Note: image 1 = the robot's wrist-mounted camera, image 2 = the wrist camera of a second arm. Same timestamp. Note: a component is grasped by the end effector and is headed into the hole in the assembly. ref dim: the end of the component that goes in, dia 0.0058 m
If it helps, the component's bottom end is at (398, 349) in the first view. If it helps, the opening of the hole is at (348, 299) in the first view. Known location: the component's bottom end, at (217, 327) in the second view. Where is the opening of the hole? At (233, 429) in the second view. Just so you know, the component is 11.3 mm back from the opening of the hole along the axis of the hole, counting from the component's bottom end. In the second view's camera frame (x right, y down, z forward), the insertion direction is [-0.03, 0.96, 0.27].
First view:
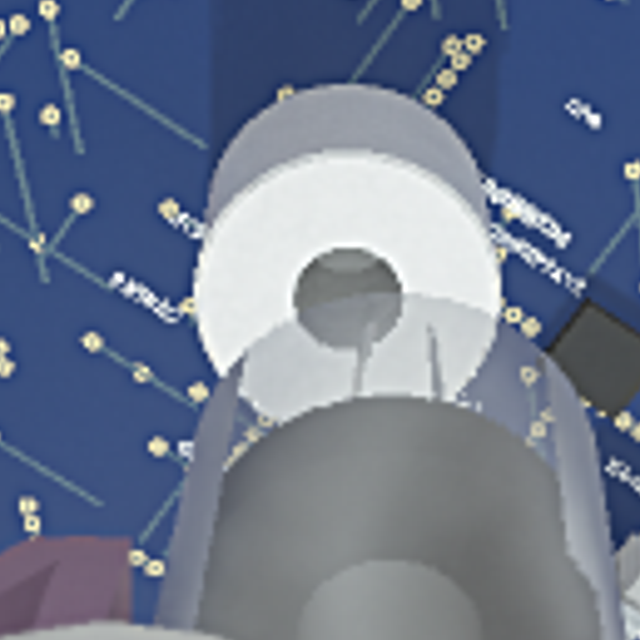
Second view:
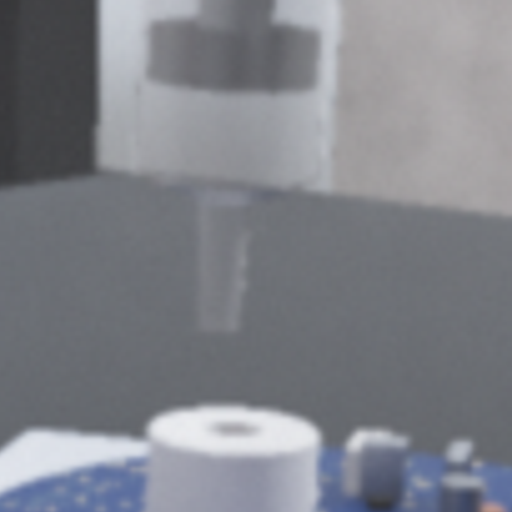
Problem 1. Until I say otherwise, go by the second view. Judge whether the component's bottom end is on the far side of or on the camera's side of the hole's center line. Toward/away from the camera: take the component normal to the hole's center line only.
far side

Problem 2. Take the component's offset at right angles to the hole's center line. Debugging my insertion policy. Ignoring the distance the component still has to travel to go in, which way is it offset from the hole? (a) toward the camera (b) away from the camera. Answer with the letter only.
b

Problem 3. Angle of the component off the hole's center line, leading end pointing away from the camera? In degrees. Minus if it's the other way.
2

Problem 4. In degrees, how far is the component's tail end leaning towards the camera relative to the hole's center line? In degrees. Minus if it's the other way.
2

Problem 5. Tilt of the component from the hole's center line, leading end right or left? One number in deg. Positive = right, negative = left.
-1

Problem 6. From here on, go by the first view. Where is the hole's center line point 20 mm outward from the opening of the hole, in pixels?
(349, 430)

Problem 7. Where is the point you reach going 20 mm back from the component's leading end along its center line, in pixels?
(394, 505)

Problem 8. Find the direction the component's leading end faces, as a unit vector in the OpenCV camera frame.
[0.01, -0.34, 0.94]

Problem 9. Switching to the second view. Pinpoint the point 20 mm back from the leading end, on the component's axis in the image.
(227, 150)

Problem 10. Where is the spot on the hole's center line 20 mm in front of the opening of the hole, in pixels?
(239, 254)

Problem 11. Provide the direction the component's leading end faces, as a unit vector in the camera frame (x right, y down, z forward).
[-0.05, 0.95, 0.30]

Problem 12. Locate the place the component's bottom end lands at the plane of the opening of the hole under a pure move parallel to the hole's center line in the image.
(214, 423)

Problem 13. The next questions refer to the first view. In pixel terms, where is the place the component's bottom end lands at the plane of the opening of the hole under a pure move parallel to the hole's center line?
(394, 281)
